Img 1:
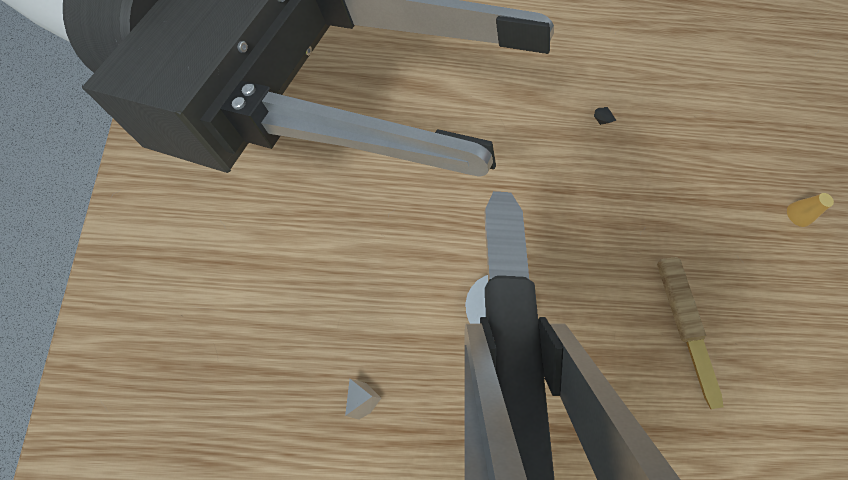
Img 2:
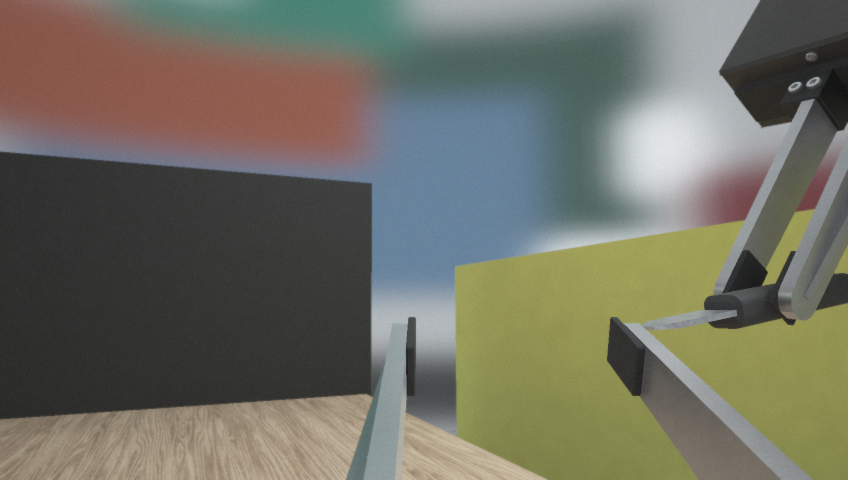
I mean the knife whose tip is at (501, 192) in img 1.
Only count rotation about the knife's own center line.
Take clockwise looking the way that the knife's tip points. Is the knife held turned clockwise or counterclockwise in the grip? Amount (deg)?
7° clockwise

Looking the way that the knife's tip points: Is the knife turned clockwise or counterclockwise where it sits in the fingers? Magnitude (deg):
7° clockwise

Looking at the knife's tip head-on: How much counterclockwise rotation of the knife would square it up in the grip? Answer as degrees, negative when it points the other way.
-7

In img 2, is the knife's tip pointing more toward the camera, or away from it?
toward
